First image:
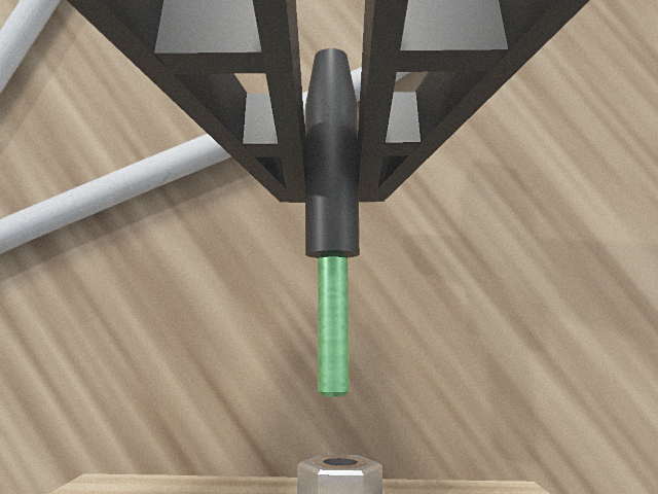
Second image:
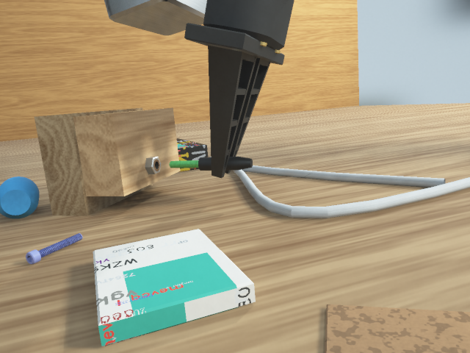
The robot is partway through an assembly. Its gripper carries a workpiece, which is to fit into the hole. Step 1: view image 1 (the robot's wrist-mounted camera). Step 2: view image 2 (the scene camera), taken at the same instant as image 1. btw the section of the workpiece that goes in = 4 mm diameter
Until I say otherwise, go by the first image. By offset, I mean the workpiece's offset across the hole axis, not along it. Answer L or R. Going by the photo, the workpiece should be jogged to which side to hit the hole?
R
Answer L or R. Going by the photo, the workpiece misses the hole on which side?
L
